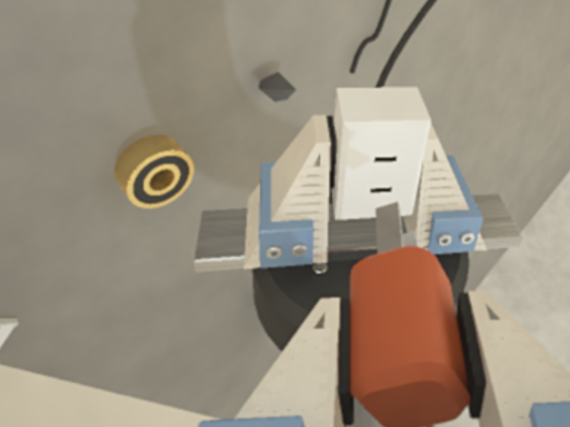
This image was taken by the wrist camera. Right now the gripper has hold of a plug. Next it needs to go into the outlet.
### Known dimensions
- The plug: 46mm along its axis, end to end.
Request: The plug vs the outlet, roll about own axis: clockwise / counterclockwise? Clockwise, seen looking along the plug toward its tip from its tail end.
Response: Counterclockwise

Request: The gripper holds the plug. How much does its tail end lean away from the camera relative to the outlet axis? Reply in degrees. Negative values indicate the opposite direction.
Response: -1.6

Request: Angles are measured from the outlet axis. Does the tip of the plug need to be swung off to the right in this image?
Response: No.

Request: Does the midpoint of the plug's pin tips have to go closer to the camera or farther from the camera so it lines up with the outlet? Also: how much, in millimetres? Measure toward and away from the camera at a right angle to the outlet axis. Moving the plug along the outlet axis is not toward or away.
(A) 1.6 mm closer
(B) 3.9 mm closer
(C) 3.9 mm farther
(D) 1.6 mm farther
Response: D

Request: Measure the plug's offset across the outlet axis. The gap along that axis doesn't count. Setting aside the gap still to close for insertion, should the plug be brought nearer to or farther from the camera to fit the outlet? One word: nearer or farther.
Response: farther

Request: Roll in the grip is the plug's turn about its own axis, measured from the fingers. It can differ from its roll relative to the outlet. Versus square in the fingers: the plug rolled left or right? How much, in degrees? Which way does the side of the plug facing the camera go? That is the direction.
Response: Left, 20.5°
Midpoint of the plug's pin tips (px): [396, 220]
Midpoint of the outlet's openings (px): [383, 175]
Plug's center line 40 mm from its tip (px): [409, 374]
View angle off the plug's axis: 49.4°

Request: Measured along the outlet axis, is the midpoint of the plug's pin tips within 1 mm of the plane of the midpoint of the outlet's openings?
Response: No
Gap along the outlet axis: 19.0 mm
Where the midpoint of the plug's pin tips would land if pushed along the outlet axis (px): [383, 171]
